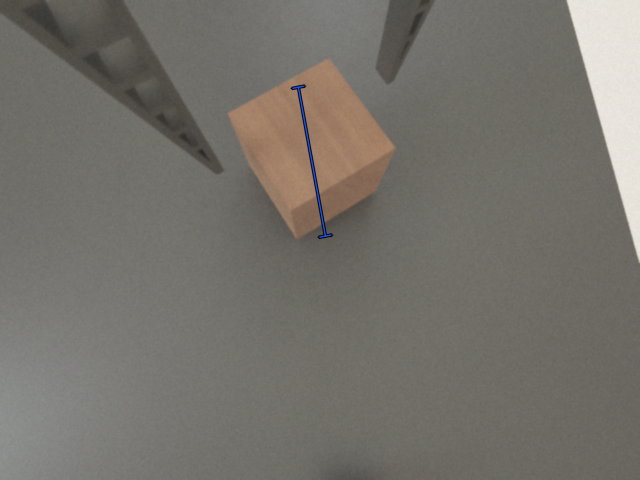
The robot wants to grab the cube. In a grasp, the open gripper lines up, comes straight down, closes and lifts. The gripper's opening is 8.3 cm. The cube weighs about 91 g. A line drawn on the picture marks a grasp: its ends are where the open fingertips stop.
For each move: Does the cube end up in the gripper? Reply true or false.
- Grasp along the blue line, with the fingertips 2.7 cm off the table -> true
